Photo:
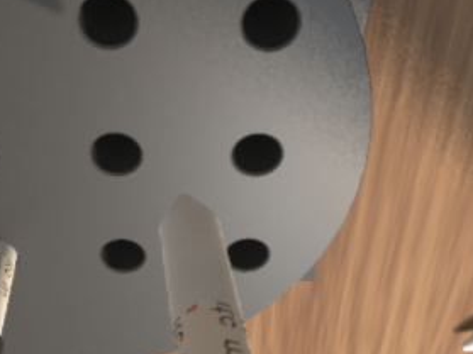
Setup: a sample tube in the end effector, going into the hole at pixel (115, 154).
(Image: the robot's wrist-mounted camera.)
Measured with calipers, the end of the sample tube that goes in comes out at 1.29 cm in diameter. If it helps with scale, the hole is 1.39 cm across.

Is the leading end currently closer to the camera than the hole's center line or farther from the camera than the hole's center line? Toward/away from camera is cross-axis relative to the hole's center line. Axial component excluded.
closer
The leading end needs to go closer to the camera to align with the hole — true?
no
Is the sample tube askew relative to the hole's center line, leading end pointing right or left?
left
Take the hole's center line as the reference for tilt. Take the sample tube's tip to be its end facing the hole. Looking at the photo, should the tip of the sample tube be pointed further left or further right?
It should be pointed further right.
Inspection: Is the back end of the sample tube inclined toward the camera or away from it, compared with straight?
The back end is inclined 7° toward the camera.
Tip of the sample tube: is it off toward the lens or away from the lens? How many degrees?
Away from the lens, 7°
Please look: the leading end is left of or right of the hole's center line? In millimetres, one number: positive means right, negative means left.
+17
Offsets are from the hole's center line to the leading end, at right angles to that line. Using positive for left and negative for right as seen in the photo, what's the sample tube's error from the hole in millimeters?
-17 mm
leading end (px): x=184, y=199
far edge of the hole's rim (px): x=115, y=174
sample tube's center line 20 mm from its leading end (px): x=194, y=252
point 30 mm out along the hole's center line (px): x=110, y=227
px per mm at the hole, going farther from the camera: 2.9
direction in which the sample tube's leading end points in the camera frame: [-0.14, -0.60, 0.79]
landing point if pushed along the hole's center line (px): x=180, y=106
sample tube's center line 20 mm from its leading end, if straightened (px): x=186, y=261
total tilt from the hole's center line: 8°
